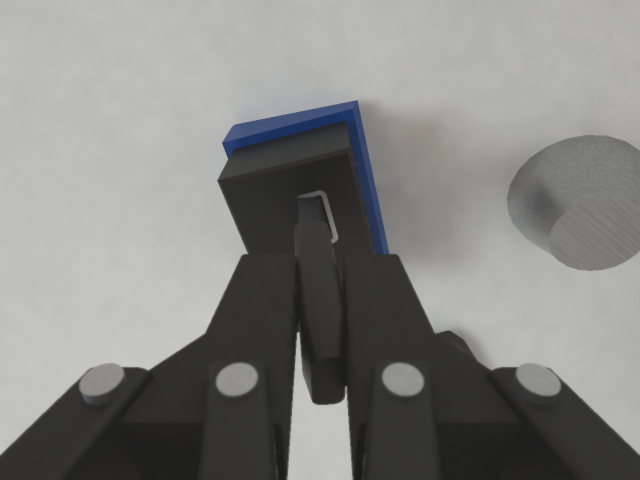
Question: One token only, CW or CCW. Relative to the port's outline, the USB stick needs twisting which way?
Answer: CCW
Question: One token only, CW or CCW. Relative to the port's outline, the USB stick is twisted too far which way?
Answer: CW
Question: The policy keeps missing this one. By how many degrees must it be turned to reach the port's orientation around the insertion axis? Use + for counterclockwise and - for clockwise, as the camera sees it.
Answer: 15°
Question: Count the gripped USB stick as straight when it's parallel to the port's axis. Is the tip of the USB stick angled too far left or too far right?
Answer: Too far left
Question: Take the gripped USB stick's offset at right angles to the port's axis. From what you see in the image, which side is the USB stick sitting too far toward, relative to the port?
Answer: The left
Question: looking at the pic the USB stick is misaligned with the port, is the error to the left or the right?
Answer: to the left
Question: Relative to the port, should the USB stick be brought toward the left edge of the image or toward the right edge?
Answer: It should be brought toward the right edge.
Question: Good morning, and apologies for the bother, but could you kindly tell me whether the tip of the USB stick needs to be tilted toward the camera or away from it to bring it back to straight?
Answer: Away
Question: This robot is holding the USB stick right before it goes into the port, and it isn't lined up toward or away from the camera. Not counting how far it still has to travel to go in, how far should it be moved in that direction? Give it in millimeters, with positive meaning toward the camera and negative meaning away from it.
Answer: -2.2 mm
